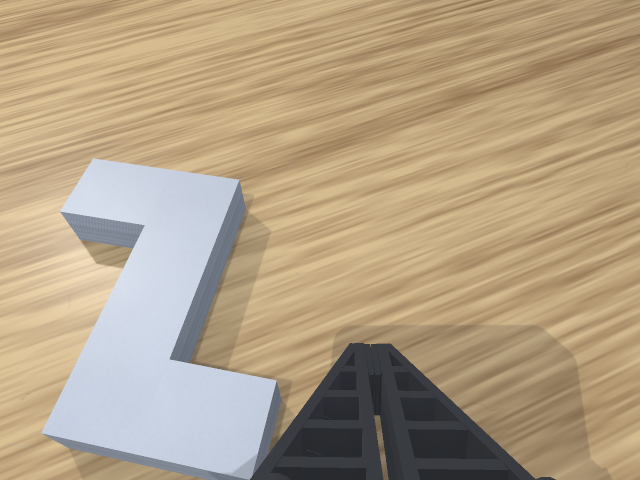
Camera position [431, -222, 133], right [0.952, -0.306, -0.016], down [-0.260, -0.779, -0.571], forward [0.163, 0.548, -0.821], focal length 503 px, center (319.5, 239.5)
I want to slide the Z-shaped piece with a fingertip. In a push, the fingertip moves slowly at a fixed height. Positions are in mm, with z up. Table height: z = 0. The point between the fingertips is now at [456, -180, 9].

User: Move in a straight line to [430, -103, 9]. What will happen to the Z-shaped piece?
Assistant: It slides, and turns counterclockwise by about 15° (seen from above).
